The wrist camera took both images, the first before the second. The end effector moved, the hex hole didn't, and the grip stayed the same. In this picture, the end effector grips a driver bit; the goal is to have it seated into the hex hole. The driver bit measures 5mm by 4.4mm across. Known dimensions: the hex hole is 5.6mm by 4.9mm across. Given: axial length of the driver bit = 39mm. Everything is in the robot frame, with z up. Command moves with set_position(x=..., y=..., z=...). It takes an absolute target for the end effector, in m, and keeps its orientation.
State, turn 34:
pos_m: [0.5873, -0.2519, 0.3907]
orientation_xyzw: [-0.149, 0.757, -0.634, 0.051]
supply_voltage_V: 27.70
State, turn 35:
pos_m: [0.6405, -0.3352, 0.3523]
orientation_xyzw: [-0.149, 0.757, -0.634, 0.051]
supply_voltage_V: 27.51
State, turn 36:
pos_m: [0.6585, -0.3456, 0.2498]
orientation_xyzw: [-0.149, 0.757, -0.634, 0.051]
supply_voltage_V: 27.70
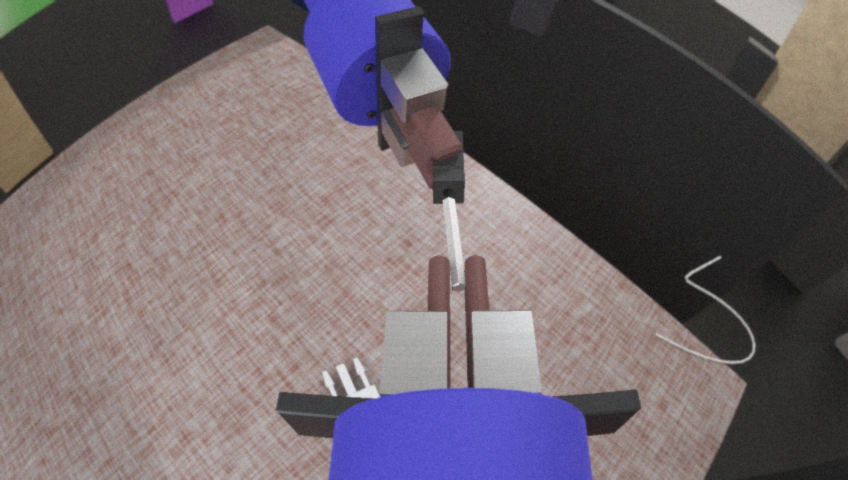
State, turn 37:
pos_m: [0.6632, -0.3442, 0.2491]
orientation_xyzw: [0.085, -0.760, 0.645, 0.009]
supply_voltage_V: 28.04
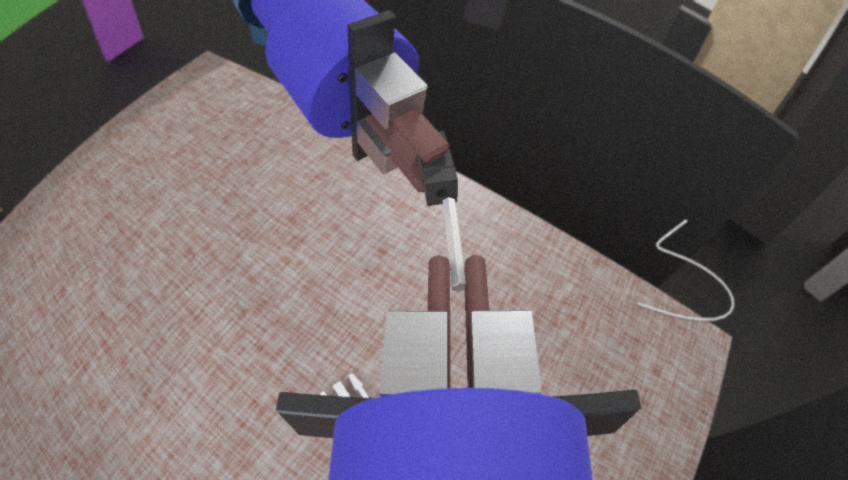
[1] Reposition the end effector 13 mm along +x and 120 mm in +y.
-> set_position(x=0.6762, y=-0.2242, z=0.2491)
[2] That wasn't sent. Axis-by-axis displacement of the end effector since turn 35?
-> [0.0227, -0.0090, -0.1032]
